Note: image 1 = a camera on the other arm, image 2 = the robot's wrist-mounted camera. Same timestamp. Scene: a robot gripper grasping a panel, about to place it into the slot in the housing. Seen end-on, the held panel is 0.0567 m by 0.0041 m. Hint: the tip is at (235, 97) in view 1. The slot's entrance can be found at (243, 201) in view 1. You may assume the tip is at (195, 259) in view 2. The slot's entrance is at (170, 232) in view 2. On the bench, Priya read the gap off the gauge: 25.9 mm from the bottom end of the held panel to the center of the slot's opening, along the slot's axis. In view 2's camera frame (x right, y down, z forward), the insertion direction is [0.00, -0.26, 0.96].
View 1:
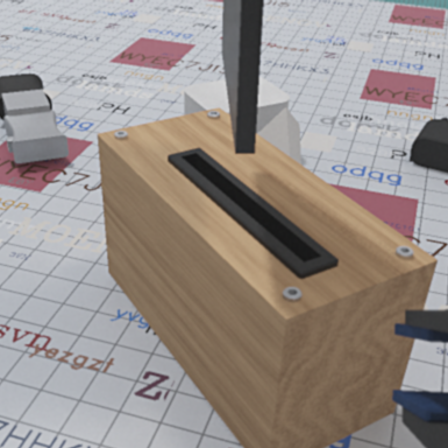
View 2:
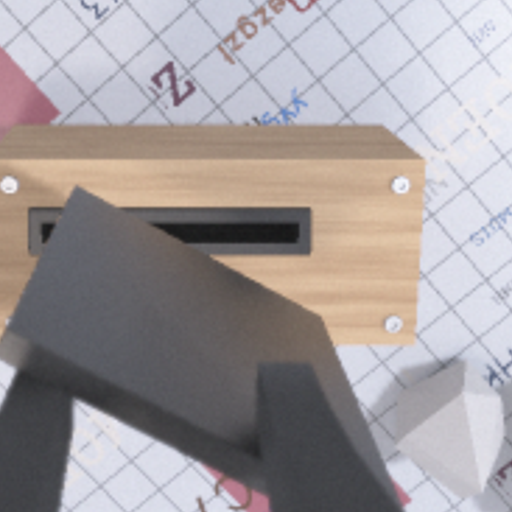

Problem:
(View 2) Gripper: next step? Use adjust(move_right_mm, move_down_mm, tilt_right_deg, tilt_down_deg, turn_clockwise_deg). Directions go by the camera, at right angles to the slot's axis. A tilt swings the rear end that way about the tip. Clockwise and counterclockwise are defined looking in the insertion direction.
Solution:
adjust(-5.0, 0.7, 0, 1, -29)
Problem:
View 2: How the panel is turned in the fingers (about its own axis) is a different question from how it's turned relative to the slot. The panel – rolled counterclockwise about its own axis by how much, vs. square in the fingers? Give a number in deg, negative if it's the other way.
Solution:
-29
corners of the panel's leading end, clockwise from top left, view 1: (221, 53), (236, 53), (255, 154), (235, 154)
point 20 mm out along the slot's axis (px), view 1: (248, 127)
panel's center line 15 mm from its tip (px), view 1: (238, 32)
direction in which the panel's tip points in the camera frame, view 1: [-0.02, 0.78, 0.62]
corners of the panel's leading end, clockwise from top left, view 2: (75, 184), (321, 315), (311, 332), (66, 202)
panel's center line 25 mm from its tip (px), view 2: (197, 292)
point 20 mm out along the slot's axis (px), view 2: (170, 255)
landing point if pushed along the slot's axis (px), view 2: (192, 229)
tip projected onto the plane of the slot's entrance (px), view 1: (230, 192)
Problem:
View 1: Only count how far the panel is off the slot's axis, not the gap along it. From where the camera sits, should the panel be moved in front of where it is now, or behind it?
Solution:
in front
